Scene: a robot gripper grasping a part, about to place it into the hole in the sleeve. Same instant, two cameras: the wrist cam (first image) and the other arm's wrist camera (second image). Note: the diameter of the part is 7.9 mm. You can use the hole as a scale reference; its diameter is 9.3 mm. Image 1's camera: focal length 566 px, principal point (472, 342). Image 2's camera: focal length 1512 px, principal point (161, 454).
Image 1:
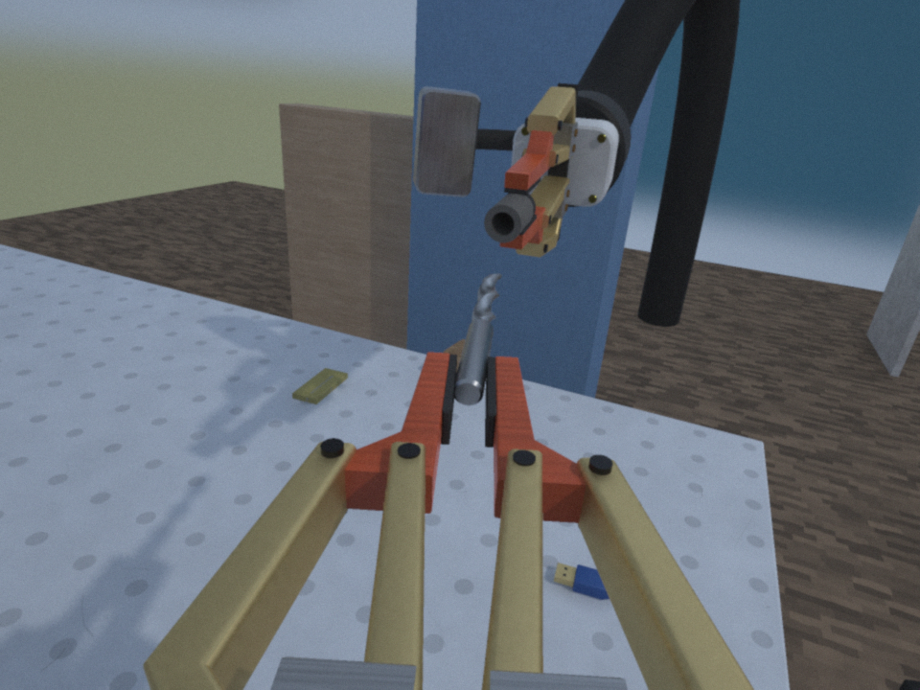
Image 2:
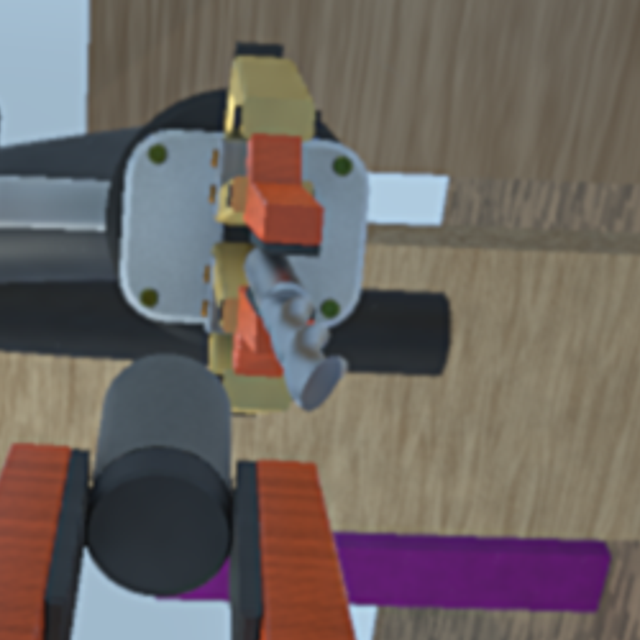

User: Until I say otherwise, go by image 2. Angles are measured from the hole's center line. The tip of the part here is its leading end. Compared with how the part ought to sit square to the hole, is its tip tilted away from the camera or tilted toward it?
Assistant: Toward it
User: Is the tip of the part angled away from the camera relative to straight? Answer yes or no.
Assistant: no
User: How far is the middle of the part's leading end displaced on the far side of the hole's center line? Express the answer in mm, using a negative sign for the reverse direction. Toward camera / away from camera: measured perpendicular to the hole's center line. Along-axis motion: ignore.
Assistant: 2.3
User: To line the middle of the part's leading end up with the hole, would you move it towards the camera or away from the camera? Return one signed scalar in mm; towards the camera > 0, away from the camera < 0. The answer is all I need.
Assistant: 2.3
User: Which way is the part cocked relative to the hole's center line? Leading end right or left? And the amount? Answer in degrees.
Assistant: Right, 3.1 degrees
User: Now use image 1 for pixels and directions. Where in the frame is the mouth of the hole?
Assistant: (502, 224)
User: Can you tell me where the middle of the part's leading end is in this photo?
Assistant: (492, 278)
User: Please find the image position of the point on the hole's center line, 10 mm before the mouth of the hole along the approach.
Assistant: (495, 231)
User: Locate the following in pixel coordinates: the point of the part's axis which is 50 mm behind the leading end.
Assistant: (480, 333)
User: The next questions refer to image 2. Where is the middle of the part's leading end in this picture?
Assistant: (320, 384)
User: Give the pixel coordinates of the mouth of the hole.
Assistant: (166, 413)
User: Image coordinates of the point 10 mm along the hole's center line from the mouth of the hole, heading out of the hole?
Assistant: (169, 376)
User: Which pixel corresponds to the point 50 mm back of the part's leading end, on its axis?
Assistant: (284, 305)
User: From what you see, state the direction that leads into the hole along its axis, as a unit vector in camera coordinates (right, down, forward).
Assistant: [-0.03, 0.47, -0.88]
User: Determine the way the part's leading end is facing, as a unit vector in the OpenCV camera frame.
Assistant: [0.01, 0.29, -0.96]
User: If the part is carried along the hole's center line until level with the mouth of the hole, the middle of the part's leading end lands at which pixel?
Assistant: (326, 424)
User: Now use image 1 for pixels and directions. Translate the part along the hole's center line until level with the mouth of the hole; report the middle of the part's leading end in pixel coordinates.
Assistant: (499, 269)
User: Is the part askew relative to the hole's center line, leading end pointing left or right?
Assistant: Left
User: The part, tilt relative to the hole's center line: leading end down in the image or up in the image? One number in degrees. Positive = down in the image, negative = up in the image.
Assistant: 1.2
